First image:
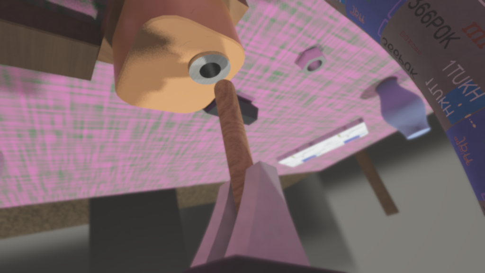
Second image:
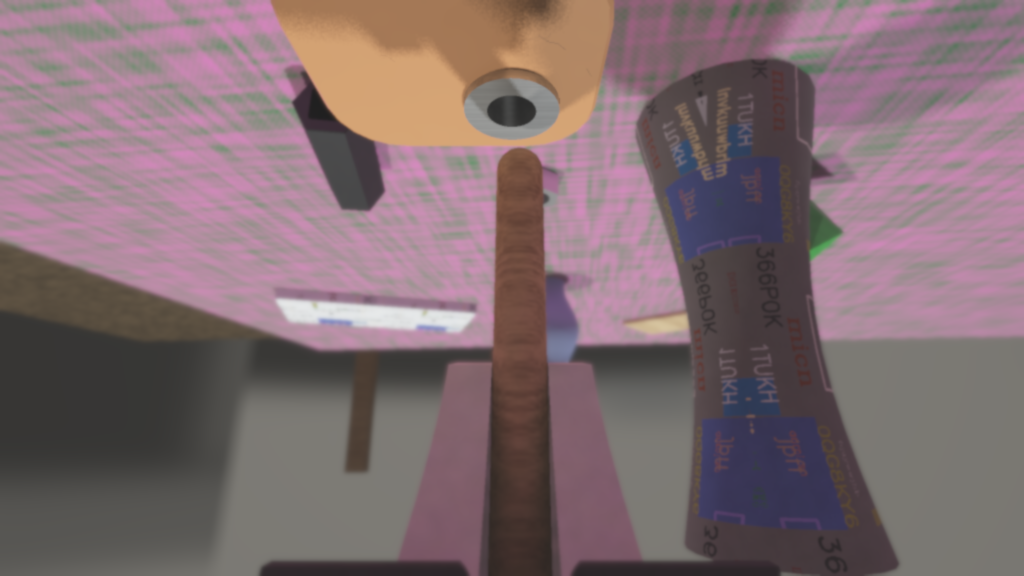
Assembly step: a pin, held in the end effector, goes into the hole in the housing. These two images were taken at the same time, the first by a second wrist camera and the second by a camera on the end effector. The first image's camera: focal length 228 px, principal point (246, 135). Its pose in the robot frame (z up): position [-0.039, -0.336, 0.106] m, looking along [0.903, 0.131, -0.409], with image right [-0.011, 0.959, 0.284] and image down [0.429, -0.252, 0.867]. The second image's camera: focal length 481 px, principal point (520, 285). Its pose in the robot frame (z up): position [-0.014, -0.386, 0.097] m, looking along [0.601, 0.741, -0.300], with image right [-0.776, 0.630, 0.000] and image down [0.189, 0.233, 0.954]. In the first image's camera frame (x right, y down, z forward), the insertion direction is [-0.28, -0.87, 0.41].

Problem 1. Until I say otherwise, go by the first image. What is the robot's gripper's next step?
Swing the pin's rear end 4.0° right and 4.0° away from the camera, pivoting on its tip. Move the pin 3.4 mm left and 1.3 mm toward the camera. Then slide it straight in.
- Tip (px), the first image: (222, 82)
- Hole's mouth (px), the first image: (210, 70)
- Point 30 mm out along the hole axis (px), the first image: (229, 135)
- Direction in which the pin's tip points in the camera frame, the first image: [-0.21, -0.86, 0.47]
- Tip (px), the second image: (519, 153)
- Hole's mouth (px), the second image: (511, 112)
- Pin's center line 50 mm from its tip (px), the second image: (520, 444)
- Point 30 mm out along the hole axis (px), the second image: (510, 272)
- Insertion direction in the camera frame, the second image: [0.00, -0.95, 0.30]
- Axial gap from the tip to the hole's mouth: 6.2 mm
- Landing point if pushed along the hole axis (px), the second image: (519, 123)
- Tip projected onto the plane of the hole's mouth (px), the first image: (219, 70)
